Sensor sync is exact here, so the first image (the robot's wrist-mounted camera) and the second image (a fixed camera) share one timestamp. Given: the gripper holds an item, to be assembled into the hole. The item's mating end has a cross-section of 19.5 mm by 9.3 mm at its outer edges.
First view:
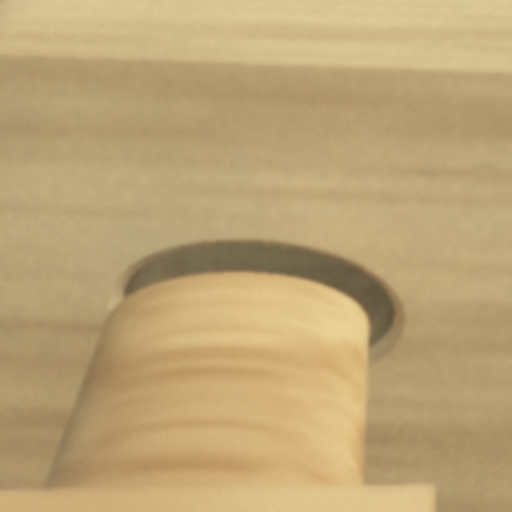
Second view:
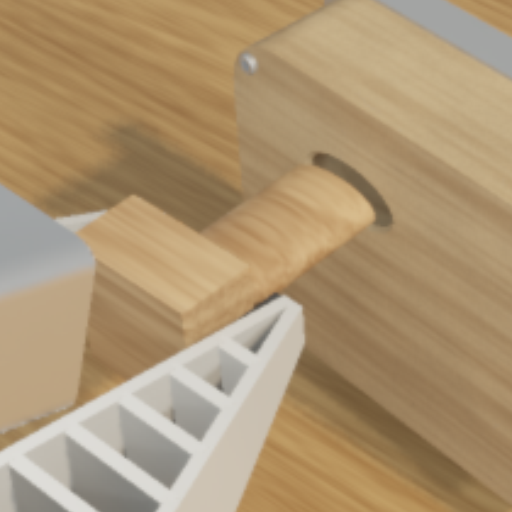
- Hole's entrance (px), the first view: (255, 313)
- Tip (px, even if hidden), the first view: (237, 322)
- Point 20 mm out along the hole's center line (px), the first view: (193, 498)
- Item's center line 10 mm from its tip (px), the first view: (220, 409)
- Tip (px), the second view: (335, 192)
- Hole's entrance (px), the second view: (348, 192)
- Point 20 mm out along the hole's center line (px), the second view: (261, 244)
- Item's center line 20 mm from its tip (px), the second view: (255, 250)
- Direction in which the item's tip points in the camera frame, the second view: [0.69, -0.47, 0.55]
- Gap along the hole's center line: 2 mm
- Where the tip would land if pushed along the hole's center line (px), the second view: (344, 187)
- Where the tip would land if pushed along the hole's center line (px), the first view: (243, 306)
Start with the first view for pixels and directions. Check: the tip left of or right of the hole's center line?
Left
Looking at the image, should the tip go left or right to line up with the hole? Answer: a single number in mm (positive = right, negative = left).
1
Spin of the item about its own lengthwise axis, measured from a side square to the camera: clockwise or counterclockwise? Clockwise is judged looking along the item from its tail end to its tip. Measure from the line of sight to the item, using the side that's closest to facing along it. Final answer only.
Counterclockwise
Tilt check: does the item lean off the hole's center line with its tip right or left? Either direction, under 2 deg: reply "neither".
Left
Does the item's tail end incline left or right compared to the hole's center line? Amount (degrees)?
5 deg right
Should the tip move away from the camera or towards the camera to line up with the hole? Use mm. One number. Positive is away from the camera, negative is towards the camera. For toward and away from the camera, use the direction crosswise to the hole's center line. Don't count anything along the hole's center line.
0
